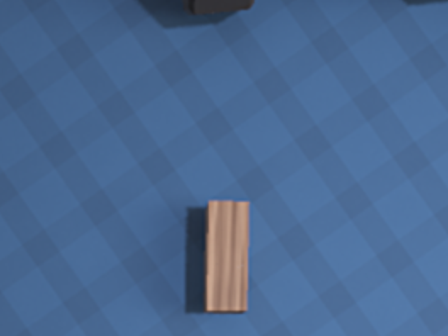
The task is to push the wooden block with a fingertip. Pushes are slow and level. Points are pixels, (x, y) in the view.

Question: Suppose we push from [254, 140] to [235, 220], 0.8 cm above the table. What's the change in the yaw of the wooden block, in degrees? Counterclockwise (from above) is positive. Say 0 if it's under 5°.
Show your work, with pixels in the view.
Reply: In the view, it goes mostly down.
The center of mass is at [225, 258].
The push's line passes through the center of mass.
Pushing down, through the center of mass, slides it with almost no turn.
Answer: 0
